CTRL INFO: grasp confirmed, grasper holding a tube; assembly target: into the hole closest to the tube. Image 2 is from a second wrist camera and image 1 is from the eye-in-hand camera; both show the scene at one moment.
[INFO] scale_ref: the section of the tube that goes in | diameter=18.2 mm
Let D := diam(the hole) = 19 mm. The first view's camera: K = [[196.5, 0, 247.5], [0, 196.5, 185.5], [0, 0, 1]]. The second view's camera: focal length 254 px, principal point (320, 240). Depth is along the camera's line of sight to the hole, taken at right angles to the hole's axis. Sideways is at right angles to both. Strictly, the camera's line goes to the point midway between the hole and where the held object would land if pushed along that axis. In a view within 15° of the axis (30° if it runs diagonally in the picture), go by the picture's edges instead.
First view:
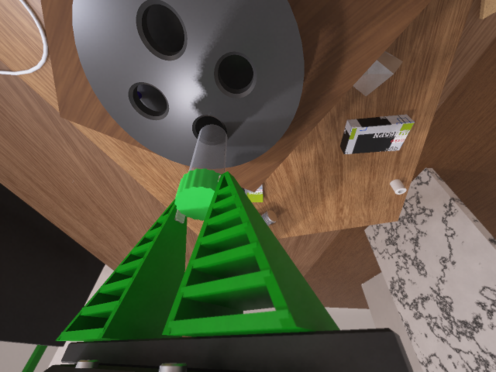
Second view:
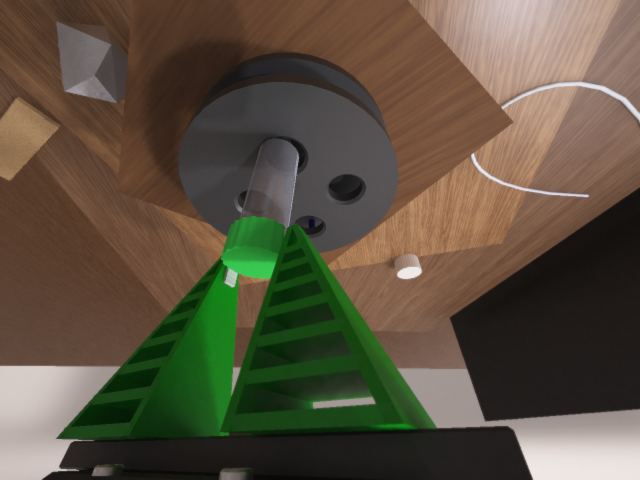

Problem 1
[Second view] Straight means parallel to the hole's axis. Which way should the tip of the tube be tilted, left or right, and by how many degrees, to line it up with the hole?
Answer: Left, 3.2 degrees

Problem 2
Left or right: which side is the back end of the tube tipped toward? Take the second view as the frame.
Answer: Left

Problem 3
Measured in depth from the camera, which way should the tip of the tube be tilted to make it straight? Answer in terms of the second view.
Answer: Away from the camera

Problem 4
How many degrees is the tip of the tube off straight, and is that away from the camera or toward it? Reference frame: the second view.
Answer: 4.3°, toward the camera

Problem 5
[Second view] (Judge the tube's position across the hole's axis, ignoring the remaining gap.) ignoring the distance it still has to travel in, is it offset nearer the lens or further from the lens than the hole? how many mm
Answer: nearer the lens, 2.6 mm

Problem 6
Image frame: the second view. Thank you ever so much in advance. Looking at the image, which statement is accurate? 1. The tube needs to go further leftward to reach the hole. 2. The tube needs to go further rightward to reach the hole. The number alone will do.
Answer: 2
